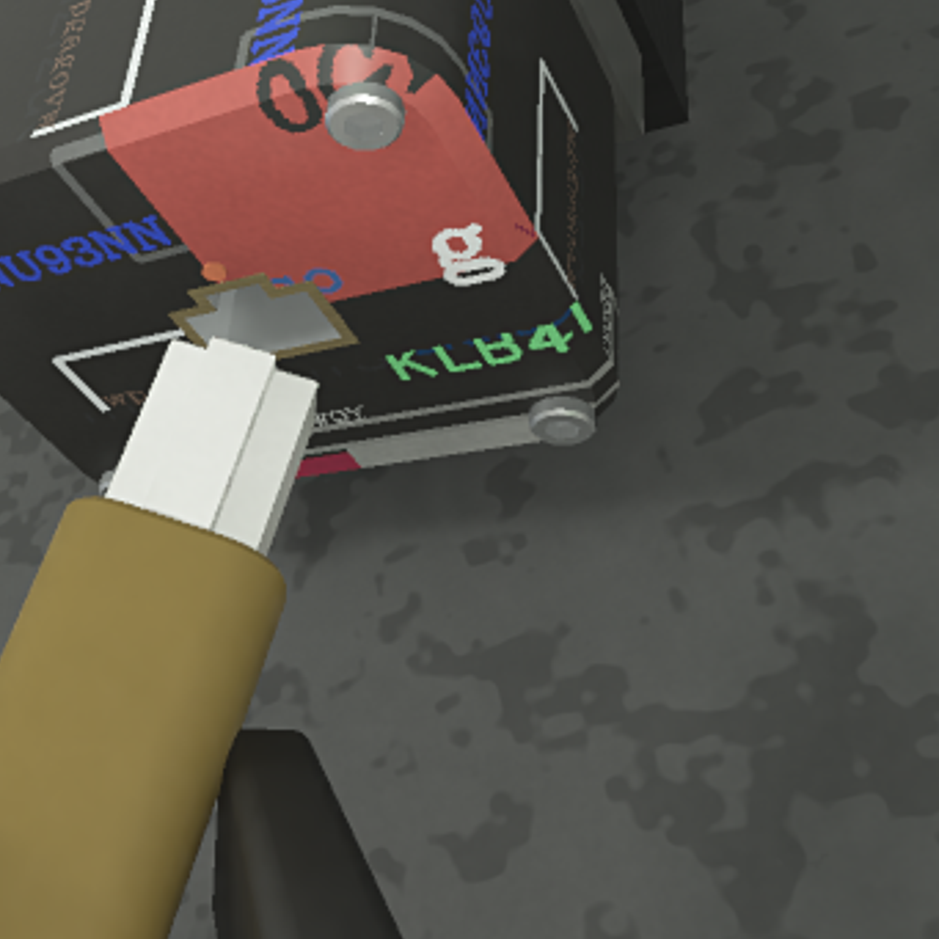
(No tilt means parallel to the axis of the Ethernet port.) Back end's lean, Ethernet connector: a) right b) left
b
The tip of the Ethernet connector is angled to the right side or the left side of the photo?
It is angled to the right side.
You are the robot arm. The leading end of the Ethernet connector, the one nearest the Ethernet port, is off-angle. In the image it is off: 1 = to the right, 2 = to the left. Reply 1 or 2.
1
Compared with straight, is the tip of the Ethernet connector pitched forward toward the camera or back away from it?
The tip is pitched forward toward the camera.
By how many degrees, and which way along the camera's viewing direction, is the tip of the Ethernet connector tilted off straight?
7° toward the camera
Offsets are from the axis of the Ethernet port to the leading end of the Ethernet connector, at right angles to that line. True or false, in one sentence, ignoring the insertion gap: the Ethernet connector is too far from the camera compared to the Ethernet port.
False, it is not too far from the camera.
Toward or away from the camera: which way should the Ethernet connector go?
Away from the camera
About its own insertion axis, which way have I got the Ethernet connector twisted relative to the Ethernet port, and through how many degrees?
Clockwise, through 30 degrees.
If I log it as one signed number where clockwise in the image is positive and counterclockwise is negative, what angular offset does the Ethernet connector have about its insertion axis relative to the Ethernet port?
30°
